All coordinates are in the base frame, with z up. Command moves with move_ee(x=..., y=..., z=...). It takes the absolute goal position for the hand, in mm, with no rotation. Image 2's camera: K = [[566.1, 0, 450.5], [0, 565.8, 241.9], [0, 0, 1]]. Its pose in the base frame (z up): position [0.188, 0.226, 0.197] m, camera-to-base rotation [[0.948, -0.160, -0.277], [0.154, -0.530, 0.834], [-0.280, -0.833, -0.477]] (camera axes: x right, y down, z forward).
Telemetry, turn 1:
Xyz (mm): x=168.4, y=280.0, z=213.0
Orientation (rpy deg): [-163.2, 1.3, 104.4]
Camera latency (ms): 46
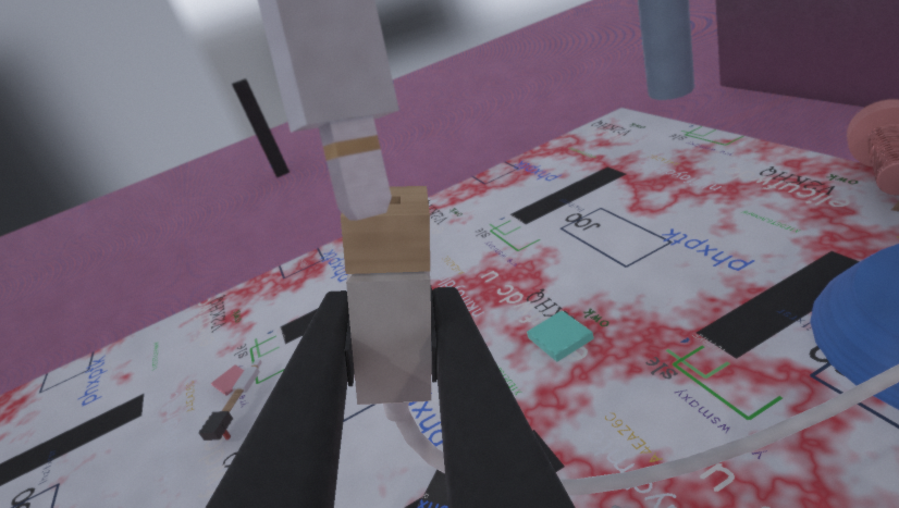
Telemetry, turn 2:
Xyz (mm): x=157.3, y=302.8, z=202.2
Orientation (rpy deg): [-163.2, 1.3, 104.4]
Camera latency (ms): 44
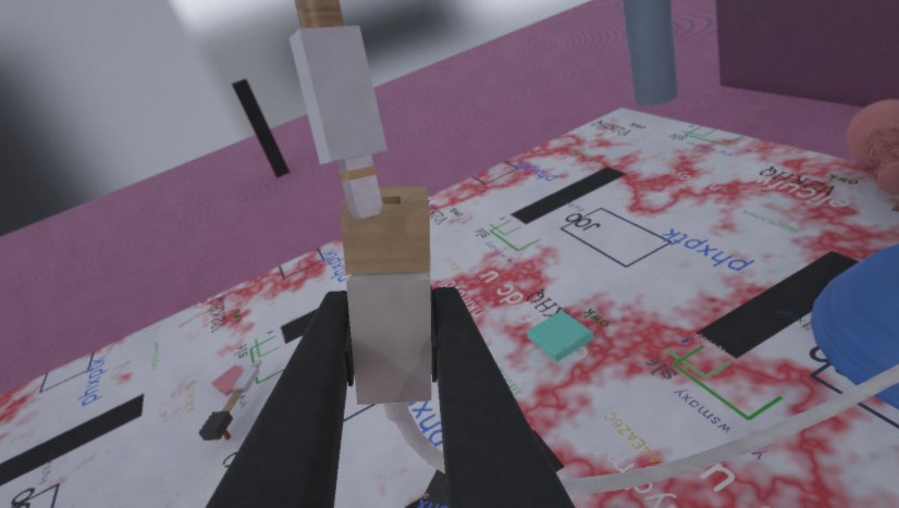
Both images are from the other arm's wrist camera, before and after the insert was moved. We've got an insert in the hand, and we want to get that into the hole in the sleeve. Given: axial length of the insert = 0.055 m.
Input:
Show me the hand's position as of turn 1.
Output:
x=168.4, y=280.0, z=213.0
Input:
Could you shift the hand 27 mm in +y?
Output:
move_ee(x=157.3, y=329.8, z=202.2)
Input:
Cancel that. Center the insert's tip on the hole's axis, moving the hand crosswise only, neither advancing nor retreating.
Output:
move_ee(x=157.5, y=310.2, z=201.4)
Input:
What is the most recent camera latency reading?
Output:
44 ms
